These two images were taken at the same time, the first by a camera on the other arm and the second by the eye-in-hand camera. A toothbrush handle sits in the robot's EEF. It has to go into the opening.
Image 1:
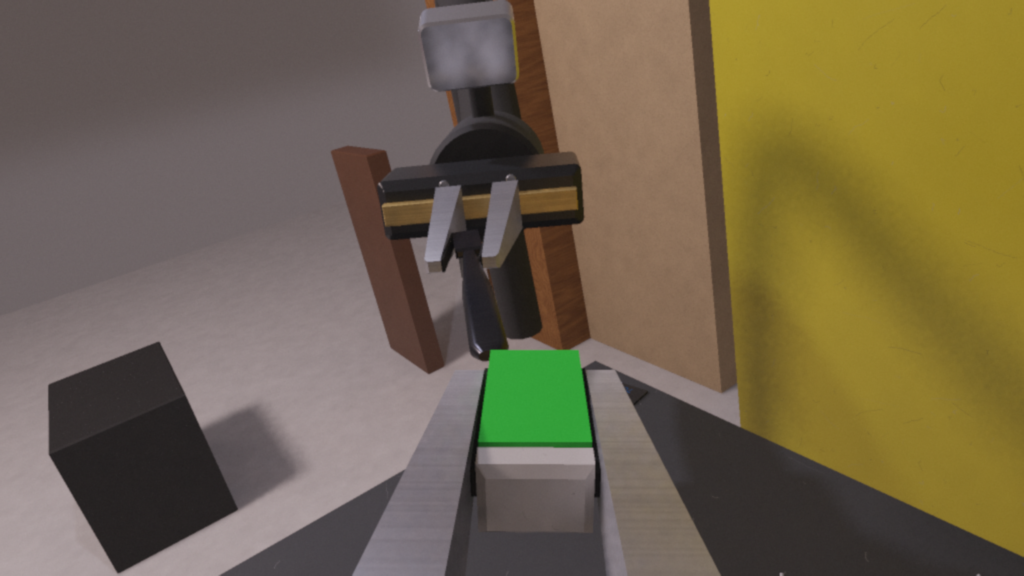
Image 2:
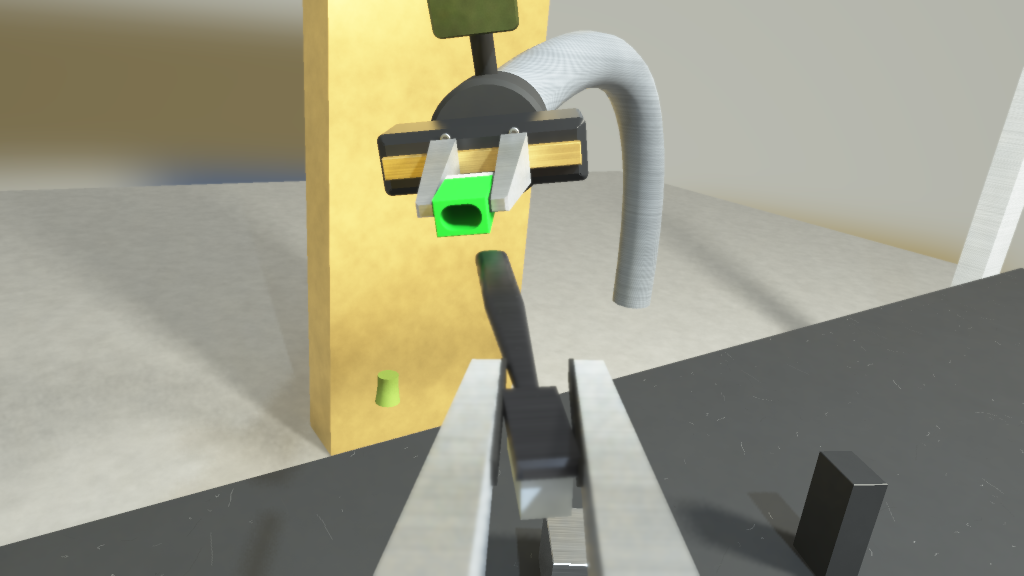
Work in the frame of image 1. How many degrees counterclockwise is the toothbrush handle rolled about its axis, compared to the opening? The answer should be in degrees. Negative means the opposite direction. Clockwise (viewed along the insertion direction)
-6
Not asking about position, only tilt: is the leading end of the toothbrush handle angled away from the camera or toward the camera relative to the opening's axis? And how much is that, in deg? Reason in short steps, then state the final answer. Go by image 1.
Leading end at (490, 355)
50 mm back along its center line: (476, 289)
If it were straight, that would be at (499, 288)
The difference has a component of 1.9 px away from the camera
At about 2.76 px/mm, that's 1.9 / 2.76 = 0.7 mm
Its tail end leans asin(0.7 / 50) = 1° that way, so its leading end points toward the camera
Answer: toward, 1°
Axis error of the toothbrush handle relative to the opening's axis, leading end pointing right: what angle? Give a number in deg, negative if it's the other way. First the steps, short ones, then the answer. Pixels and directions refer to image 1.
Leading end at (490, 355)
50 mm back along its center line: (476, 289)
If it were straight, that would be at (499, 288)
The difference has a component of 22.6 px left
At about 2.96 px/mm, that's 22.6 / 2.96 = 7.6 mm
Its tail end leans asin(7.6 / 50) = 9° that way, so its leading end points right
Answer: 9
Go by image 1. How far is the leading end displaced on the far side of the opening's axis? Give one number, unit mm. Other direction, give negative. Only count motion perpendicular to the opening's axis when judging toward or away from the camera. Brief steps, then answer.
Image 1: leading end at (490, 355), opening at (534, 376)
Image 2: leading end at (490, 254), opening at (461, 217)
Let g be the gap along the axis, d the offset away from image 1's camera, and s the offset to the right in image 1
s ≈ -11.1 mm
In image 1 it looks 5.6 mm out along the axis: 0.48 g - 0.87 d - 0.07 s = 5.6
In image 2 it looks 7.6 mm out along the axis: 0.29 g + 0.81 d + 0.51 s = 7.6
Solving: g = 24.1 mm, d = 7.7 mm
Answer: 7.7
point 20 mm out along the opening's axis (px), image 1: (534, 338)
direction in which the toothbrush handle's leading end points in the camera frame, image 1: [0.12, 0.35, -0.93]
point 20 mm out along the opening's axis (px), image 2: (454, 233)
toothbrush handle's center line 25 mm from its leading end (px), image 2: (497, 281)
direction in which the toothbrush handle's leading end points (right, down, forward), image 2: [-0.12, -0.36, 0.93]
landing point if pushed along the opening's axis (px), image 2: (494, 233)
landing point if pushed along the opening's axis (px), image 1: (484, 402)
